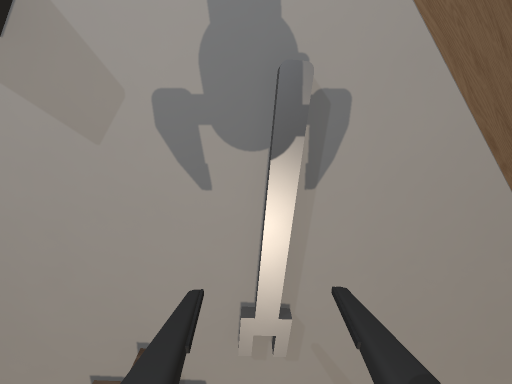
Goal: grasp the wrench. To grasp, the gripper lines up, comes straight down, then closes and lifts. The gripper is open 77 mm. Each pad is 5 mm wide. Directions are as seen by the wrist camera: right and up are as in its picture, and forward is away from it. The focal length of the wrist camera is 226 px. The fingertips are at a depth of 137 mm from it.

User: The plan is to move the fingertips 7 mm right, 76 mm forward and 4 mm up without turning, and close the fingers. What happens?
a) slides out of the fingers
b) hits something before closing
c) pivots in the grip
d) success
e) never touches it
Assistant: d
